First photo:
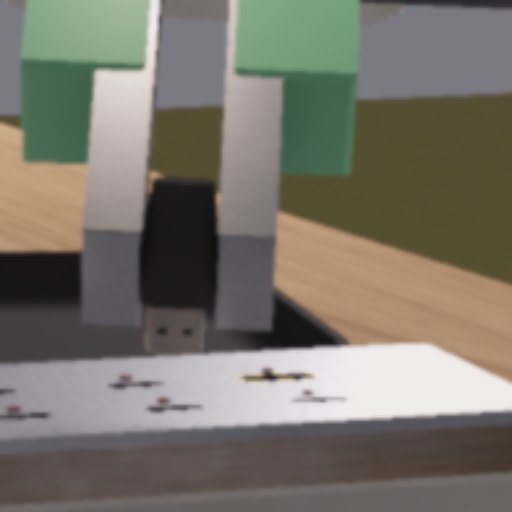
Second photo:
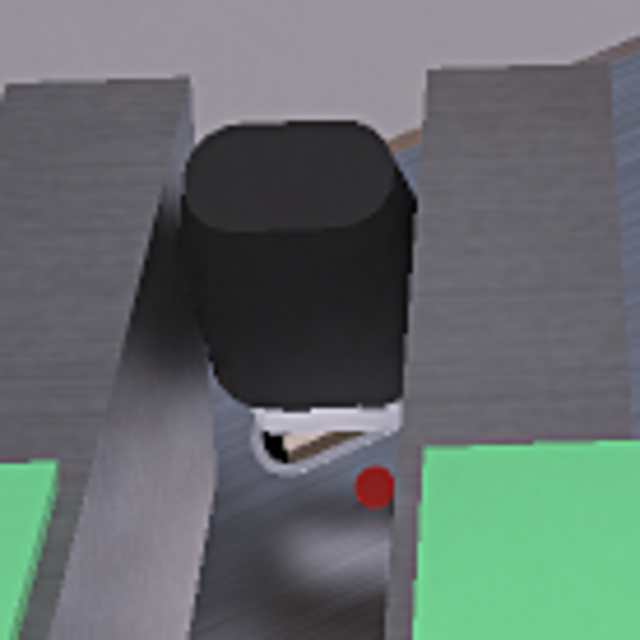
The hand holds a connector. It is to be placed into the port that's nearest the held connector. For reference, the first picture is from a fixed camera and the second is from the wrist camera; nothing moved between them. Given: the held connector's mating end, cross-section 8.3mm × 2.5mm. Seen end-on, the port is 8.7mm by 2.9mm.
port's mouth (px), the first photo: (174, 408)
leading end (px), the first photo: (173, 352)
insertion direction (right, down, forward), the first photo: [-0.06, 0.99, 0.09]
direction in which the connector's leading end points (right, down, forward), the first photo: [-0.07, 0.99, 0.12]
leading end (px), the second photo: (340, 408)
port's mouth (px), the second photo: (344, 412)
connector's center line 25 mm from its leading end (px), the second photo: (288, 176)
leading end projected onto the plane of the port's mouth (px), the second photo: (352, 462)
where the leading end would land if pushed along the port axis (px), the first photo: (171, 404)

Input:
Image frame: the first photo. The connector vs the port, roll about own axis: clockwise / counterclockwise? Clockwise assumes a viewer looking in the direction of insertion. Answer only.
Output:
clockwise

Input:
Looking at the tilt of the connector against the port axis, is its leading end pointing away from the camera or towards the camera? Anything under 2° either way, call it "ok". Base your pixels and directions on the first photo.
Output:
ok

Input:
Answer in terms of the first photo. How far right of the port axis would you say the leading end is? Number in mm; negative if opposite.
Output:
-0.4

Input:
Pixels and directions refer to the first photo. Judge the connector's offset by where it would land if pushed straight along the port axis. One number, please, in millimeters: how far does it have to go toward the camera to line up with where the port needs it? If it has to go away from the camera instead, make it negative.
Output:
+2.6 mm

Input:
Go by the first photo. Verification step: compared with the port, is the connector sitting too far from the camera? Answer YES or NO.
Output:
YES

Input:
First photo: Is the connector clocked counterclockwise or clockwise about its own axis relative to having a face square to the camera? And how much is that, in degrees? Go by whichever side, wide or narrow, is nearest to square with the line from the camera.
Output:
clockwise, 1°

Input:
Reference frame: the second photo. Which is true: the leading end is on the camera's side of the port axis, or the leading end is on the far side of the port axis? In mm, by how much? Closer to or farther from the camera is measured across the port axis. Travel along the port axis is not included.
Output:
camera's side, 2.6 mm

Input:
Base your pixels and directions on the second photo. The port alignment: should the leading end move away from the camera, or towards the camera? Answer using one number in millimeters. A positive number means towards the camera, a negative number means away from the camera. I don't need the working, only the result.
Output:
-2.6
